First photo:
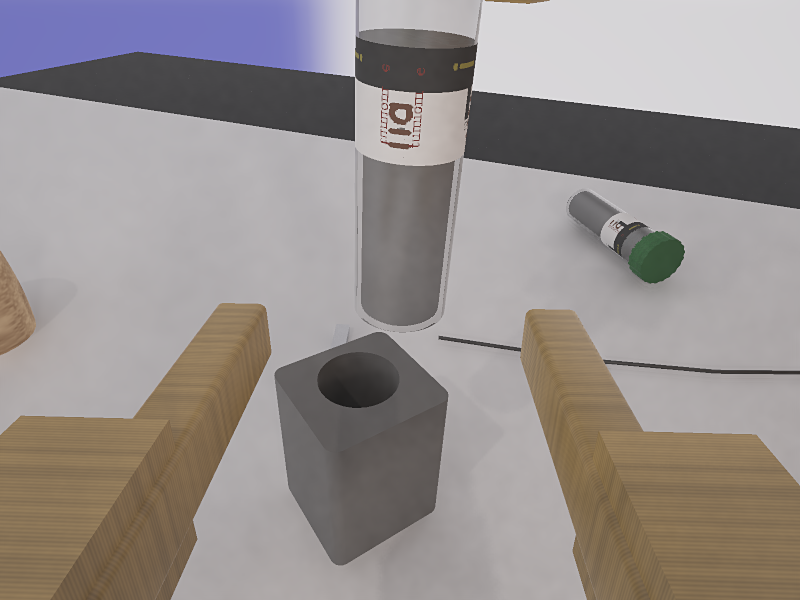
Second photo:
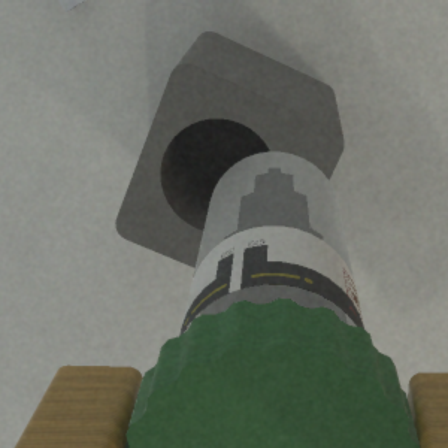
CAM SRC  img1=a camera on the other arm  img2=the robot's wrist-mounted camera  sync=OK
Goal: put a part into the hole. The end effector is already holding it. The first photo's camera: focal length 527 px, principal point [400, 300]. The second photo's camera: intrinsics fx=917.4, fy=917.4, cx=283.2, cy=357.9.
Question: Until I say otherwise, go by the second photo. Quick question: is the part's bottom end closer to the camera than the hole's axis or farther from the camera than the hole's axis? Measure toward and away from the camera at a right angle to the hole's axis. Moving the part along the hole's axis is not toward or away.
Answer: closer
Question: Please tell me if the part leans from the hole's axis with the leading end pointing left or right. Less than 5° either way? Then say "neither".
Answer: neither
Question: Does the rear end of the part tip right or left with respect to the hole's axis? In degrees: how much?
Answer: right, 1°
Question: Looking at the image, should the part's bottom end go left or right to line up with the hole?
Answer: left
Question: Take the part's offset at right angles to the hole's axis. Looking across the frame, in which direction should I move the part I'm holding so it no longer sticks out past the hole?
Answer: To the left.
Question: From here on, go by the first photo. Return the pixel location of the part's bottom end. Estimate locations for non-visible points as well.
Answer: [399, 307]
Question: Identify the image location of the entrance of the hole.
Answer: [358, 378]
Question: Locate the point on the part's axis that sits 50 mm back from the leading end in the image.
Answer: [409, 145]
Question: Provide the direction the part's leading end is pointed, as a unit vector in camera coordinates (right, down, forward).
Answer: [-0.05, 0.83, 0.56]
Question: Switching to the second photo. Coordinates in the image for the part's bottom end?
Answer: [274, 215]
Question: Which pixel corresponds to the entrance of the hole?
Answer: [218, 177]
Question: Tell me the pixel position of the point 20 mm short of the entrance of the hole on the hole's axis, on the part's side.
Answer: [211, 200]
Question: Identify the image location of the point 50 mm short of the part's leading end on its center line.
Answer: [273, 307]
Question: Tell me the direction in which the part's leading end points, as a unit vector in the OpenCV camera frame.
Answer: [-0.01, -0.44, 0.90]
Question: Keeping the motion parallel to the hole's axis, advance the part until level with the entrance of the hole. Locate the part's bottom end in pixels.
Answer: [277, 172]
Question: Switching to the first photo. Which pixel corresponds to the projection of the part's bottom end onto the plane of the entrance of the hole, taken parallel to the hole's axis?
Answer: [395, 392]
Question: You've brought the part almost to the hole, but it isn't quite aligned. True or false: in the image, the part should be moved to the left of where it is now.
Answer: True
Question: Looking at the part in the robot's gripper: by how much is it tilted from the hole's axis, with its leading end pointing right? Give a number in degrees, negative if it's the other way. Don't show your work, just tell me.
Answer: -1
